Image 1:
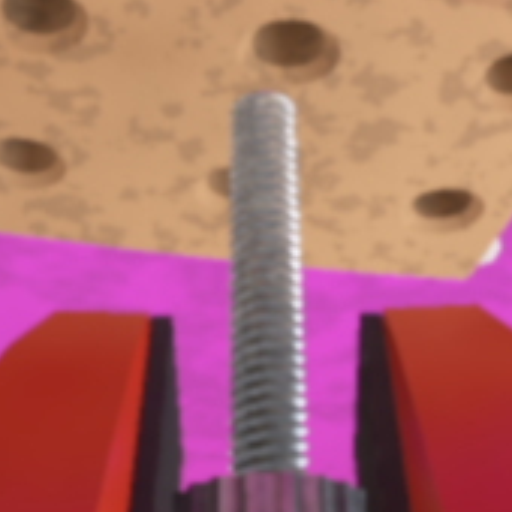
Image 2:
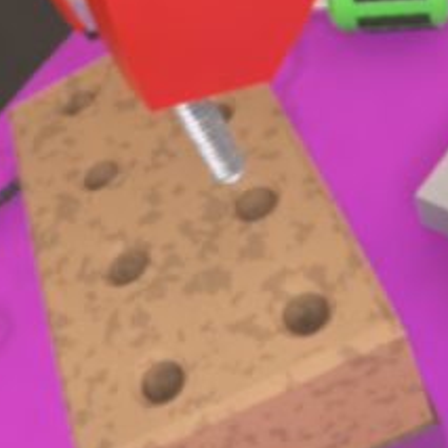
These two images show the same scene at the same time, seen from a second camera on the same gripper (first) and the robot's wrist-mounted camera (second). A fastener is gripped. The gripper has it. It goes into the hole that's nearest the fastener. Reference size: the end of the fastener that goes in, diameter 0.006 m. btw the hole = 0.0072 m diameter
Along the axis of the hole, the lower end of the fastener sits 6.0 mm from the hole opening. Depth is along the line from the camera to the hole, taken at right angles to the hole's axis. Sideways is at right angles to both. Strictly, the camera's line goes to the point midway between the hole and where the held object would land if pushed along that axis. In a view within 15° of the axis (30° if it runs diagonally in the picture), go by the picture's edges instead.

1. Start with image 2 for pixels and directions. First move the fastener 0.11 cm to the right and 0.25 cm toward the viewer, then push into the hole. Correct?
Yes. It's already straight, so go ahead.
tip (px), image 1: [262, 108]
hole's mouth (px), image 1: [289, 53]
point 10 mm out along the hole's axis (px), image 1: [292, 139]
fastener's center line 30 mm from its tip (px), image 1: [267, 414]
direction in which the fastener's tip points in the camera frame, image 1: [-0.01, -0.70, 0.71]
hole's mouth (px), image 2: [252, 198]
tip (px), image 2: [229, 169]
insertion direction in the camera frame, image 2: [0.36, 0.46, 0.81]
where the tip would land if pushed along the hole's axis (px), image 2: [241, 191]
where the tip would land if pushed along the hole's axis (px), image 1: [261, 58]
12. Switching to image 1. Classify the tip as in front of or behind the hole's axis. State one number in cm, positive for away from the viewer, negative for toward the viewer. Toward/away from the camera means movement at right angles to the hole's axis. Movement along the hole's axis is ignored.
0.06
